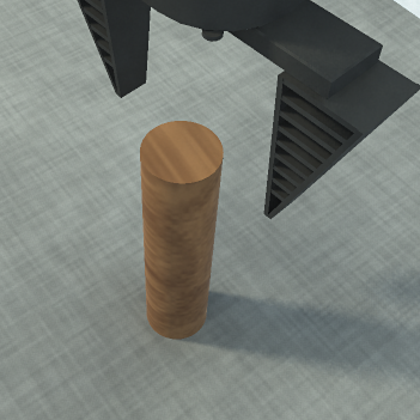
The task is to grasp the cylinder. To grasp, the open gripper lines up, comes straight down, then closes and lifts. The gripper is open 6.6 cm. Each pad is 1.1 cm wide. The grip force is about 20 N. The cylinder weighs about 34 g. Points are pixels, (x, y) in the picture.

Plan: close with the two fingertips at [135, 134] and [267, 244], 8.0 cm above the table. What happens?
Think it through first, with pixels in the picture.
Way in: clear.
The fingers overlap it by 2.5 cm from their tips.
Width at the pads: 2.5 cm
Once gripped, the pads press on it about 5° from head-on.
Weight: about 34 g
Center of mass: [178, 244], 0.9 cm horizontally from the middle of where it's gripped
The pads can hold that.
Answer: It's held firmly, and lifts cleanly.
